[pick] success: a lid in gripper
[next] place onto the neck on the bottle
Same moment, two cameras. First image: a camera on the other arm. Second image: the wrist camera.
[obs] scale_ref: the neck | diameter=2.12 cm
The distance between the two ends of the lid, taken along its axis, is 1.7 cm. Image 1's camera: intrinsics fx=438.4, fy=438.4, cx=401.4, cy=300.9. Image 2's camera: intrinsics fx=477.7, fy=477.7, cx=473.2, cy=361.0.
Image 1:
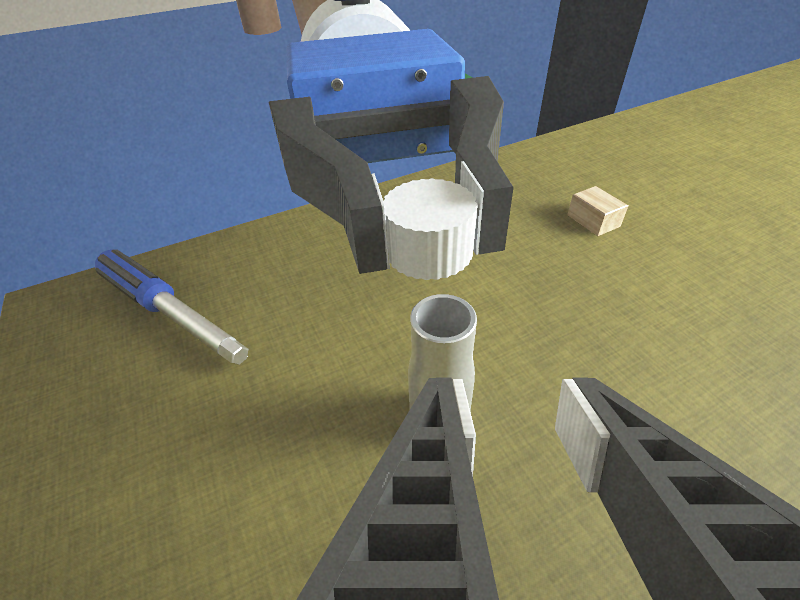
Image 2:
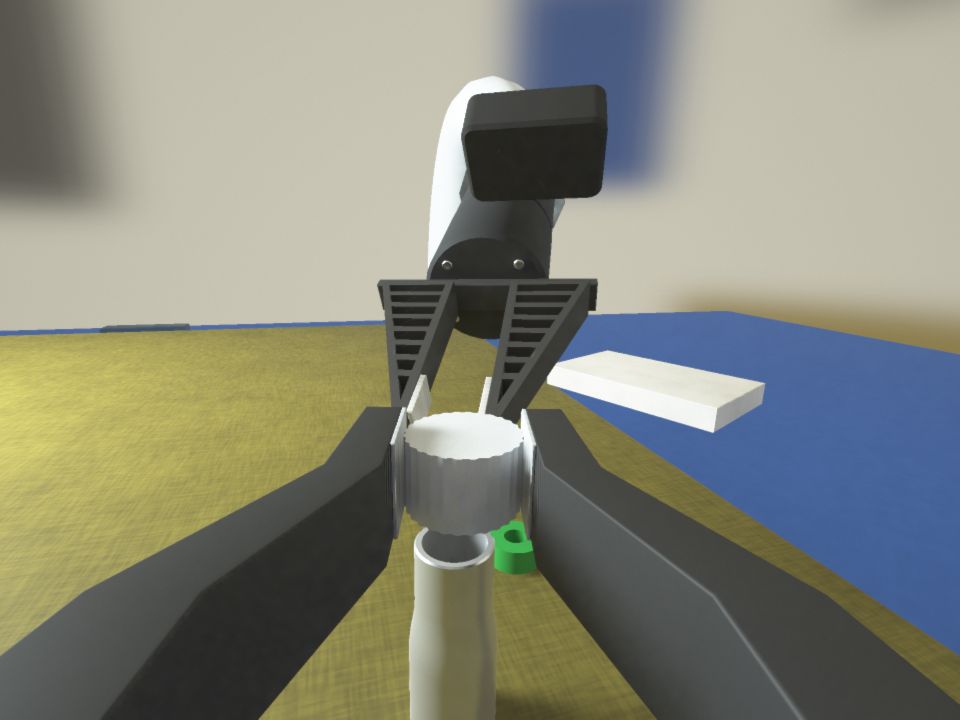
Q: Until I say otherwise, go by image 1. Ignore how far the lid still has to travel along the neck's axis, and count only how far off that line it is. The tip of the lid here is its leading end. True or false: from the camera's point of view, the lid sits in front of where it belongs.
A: False
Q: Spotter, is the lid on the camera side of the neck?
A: No
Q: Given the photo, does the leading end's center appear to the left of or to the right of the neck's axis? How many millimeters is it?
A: left, 4.9 mm
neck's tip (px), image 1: x=443, y=316
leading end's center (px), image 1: x=429, y=250
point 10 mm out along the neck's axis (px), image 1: x=444, y=294
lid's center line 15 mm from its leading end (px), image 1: x=429, y=208
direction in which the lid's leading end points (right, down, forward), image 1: [0.04, 0.70, 0.71]
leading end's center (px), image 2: x=462, y=501
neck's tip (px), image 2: x=454, y=541
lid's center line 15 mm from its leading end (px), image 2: x=463, y=440
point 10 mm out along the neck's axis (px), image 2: x=455, y=507
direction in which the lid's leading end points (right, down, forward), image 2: [-0.02, 0.97, 0.25]
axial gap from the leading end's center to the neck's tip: 18.4 mm
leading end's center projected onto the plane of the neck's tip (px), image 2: x=461, y=570
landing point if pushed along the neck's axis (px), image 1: x=428, y=293
